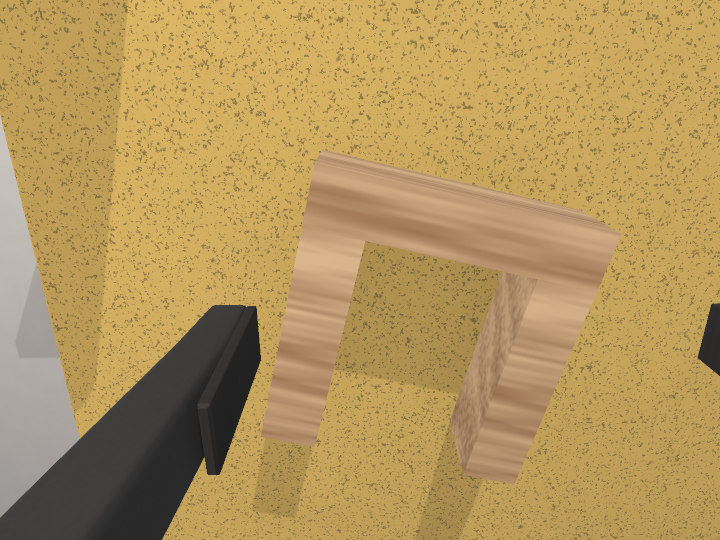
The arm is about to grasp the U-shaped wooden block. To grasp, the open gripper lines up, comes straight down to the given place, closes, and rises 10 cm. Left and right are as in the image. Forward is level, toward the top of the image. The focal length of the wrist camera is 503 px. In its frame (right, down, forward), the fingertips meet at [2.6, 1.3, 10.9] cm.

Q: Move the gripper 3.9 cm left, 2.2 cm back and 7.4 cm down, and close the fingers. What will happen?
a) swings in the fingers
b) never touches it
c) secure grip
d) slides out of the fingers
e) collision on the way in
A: c
